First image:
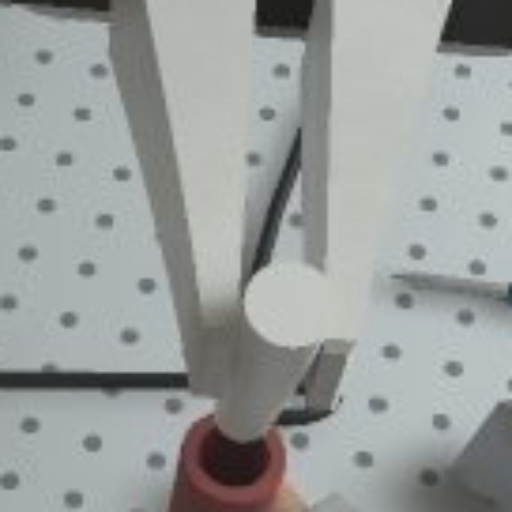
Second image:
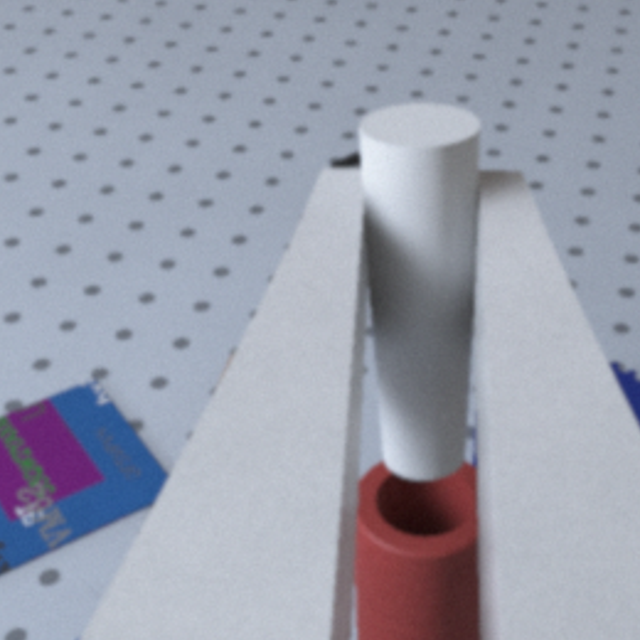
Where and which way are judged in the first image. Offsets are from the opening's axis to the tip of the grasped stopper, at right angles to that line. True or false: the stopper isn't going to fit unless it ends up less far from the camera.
True

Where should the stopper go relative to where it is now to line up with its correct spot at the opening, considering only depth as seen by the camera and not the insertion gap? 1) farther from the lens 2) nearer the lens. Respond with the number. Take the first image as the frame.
2

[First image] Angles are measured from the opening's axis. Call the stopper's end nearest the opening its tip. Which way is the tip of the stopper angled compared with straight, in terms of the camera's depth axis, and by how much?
Away from the camera, 9°

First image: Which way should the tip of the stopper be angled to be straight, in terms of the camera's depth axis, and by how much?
Toward the camera, 9°

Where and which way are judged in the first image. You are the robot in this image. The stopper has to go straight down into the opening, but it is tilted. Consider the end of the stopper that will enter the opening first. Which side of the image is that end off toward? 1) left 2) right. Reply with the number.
1
